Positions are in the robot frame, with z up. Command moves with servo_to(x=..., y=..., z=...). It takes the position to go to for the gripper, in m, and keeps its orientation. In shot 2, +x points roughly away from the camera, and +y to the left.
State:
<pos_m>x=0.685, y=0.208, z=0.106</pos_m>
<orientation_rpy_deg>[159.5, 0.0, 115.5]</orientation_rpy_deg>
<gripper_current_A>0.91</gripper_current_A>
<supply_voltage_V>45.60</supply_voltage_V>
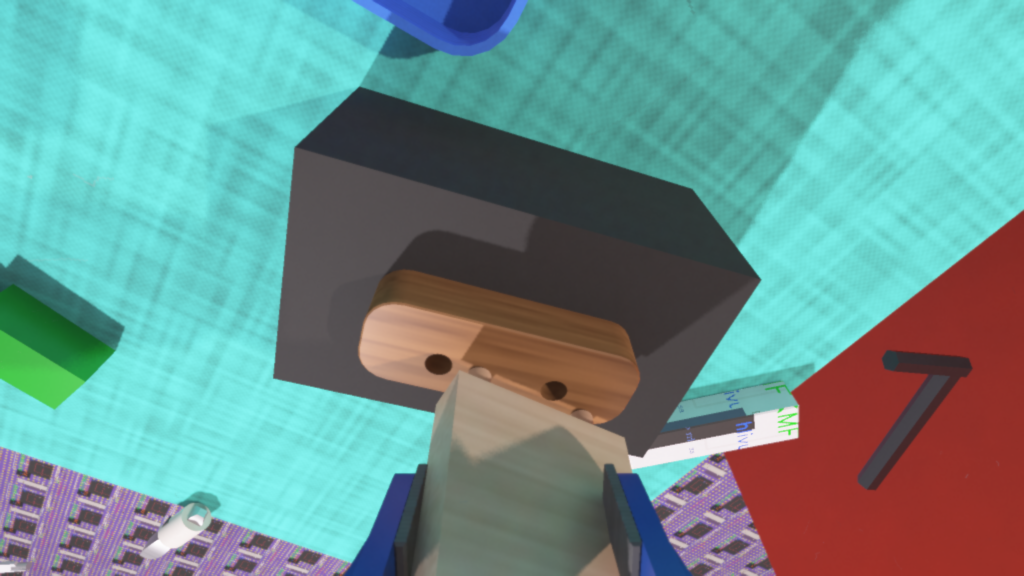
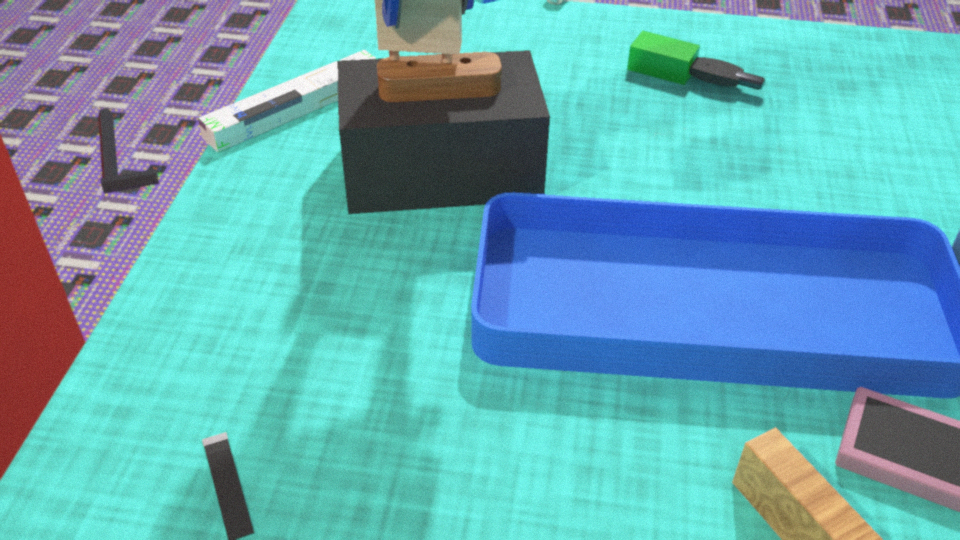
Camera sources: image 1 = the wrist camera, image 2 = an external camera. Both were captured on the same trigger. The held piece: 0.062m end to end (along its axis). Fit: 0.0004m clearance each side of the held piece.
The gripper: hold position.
servo_to(x=0.685, y=0.208, z=0.106)
